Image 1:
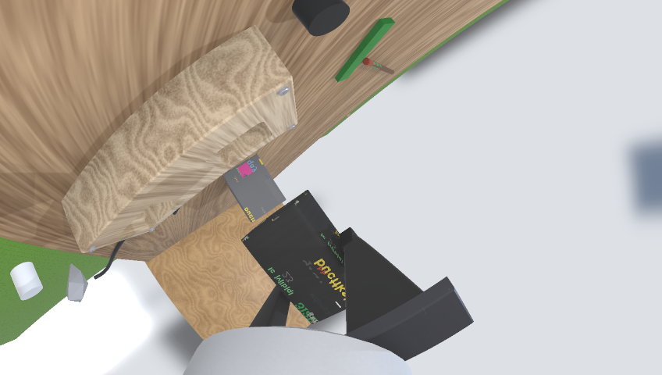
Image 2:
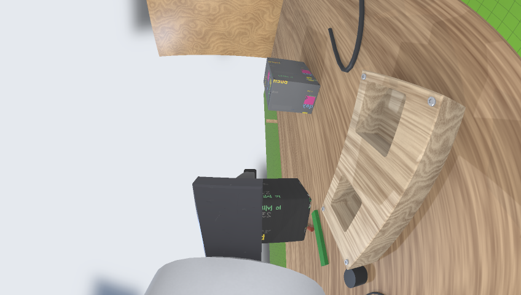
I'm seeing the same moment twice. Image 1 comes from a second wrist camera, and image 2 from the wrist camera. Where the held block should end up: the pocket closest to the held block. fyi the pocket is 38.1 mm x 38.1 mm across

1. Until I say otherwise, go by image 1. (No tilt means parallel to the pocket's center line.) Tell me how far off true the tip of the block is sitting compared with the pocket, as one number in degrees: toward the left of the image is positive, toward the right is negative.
2°
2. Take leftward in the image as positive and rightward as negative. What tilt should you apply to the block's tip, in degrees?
-2°
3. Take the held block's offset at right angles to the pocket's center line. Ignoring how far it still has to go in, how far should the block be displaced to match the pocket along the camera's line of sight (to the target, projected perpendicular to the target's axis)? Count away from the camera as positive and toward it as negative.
+4.5 mm
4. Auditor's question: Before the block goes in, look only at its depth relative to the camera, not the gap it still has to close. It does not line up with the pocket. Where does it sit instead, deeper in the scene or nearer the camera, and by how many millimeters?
Nearer the camera, 4.5 mm
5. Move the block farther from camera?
Yes
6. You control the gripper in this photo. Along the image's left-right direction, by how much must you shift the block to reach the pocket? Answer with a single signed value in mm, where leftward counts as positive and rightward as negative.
-3.6 mm
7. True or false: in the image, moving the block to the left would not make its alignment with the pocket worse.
False
